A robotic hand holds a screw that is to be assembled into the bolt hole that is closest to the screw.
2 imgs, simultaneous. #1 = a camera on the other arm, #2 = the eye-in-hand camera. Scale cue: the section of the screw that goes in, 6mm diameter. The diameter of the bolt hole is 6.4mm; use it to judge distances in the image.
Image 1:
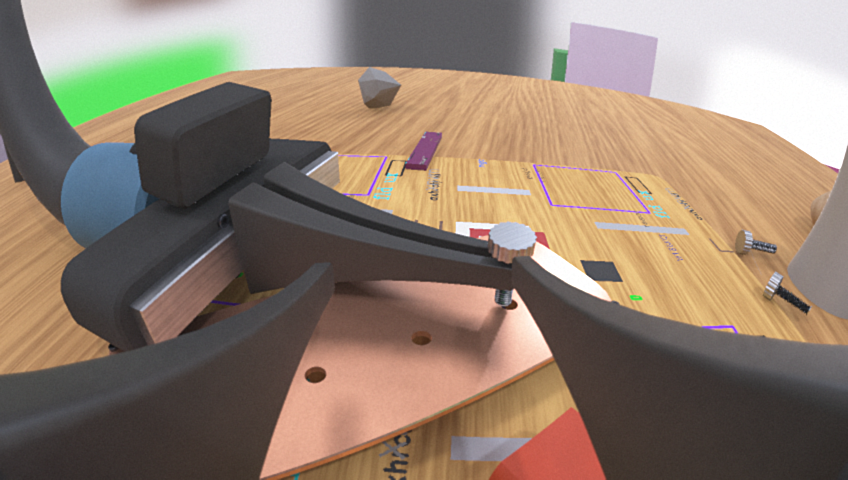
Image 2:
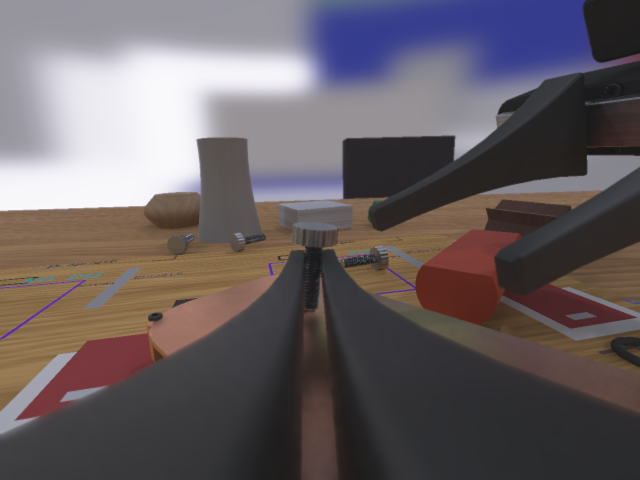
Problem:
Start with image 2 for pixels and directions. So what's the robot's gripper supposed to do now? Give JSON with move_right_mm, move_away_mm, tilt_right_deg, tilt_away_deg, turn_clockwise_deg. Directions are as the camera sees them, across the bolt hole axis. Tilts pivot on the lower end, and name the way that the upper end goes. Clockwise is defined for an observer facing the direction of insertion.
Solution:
{"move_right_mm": -1.2, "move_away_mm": 2.3, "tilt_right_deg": -6, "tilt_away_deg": 0, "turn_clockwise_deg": 0}
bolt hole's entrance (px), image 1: [508, 304]
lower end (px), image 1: [502, 300]
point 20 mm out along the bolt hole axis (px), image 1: [517, 255]
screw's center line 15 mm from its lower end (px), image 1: [508, 266]
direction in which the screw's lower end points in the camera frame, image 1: [0.00, 0.80, 0.59]
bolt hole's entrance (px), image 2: [306, 309]
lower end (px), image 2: [309, 306]
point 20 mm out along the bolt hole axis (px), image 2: [303, 252]
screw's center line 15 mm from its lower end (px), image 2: [312, 263]
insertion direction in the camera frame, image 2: [0.03, 0.98, 0.21]
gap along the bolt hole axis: 2.1 mm
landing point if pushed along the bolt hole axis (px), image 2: [309, 312]
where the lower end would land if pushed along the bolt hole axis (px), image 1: [501, 305]
